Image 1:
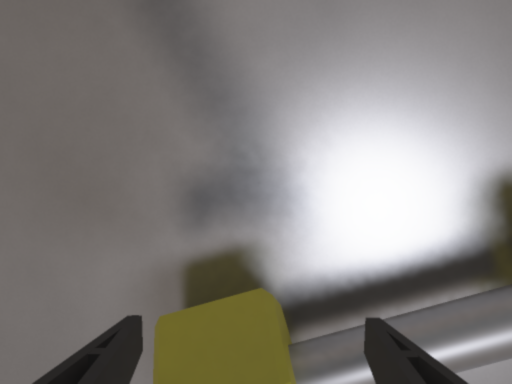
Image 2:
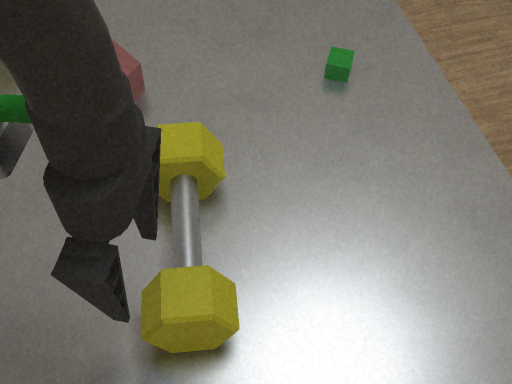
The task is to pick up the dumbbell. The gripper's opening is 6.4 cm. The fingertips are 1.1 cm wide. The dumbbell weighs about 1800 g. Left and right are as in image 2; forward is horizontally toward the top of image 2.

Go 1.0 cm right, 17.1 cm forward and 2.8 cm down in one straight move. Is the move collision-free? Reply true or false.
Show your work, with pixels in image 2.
Path of the gripper's tip: (136, 276) to (172, 126)
Height above the table: 6.5 cm to 3.6 cm
After 7.2 cm, a finger hits the dumbbell at (161, 163).
Answer: false
